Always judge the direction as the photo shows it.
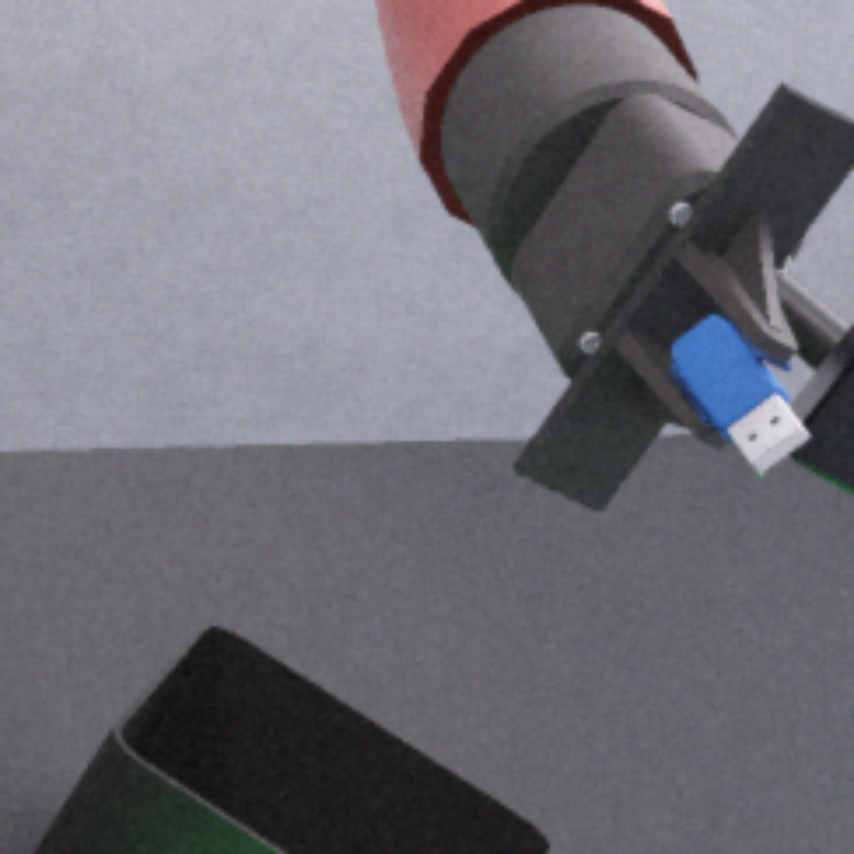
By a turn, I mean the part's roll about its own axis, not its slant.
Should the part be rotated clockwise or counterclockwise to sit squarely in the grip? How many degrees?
19° counterclockwise

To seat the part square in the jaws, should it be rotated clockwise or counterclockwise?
Counterclockwise
